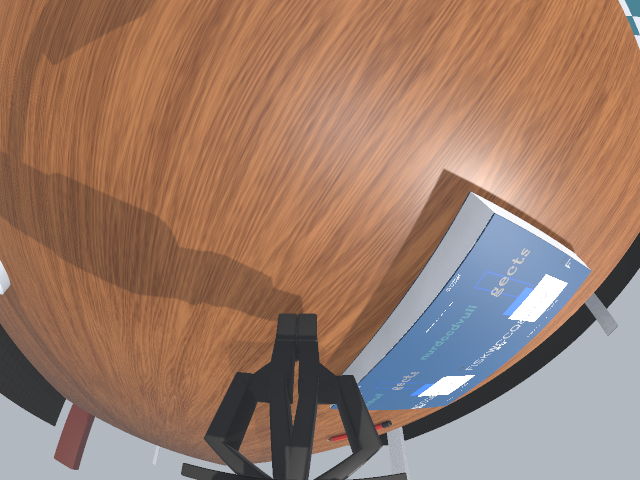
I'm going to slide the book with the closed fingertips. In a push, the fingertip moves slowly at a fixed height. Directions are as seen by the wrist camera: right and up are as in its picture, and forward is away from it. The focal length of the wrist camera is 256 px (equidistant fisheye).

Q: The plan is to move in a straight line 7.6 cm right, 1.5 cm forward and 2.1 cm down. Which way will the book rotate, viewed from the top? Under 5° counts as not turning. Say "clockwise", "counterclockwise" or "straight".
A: straight

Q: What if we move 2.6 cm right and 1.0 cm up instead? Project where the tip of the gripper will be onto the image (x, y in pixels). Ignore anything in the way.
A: (345, 308)

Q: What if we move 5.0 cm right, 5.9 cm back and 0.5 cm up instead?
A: (430, 362)

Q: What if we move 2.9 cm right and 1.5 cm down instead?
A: (350, 350)
